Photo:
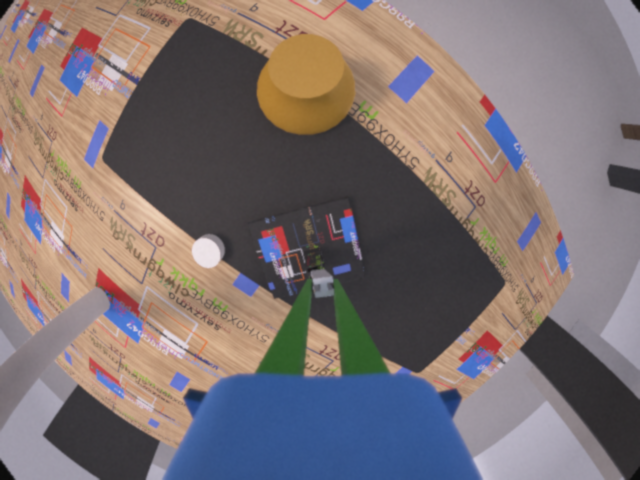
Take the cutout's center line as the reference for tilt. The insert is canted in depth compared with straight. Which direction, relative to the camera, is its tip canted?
Away from the camera
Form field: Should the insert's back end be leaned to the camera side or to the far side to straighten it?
The back end should be leaned 21° to the far side.
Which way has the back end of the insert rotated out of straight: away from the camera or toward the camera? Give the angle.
Toward the camera, 21°
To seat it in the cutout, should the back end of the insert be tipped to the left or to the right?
left
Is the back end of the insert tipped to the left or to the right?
right
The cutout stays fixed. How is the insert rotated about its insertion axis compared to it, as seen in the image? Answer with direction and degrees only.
clockwise 8 degrees
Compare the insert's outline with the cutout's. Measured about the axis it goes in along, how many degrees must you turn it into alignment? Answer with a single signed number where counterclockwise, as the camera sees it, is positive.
+8 degrees
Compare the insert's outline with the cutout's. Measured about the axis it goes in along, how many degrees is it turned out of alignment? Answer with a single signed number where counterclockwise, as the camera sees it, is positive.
-8 degrees
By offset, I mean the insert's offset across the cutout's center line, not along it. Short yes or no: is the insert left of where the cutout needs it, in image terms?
No
